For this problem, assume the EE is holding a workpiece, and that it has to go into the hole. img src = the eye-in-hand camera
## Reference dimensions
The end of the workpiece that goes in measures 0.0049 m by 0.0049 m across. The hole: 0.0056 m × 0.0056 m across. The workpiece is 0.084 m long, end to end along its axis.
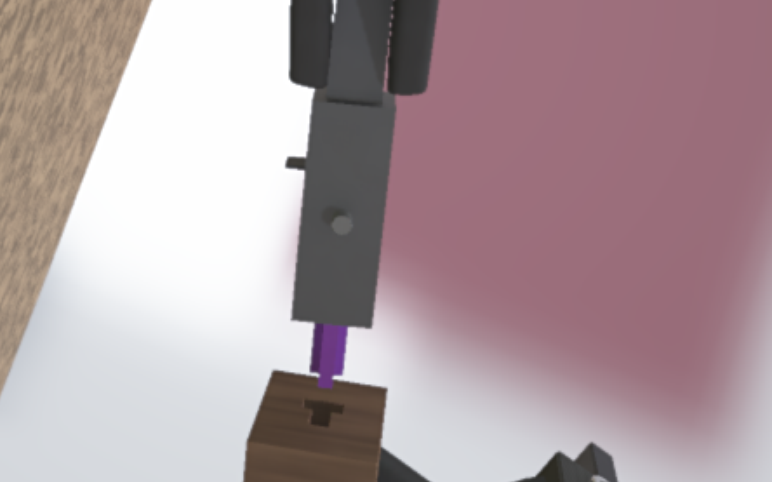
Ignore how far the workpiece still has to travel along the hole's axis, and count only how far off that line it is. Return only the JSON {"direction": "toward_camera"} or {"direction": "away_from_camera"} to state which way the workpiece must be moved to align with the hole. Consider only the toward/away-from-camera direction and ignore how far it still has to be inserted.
{"direction": "toward_camera"}
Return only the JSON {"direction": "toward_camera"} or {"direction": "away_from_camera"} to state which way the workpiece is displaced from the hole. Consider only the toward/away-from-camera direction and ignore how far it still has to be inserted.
{"direction": "away_from_camera"}
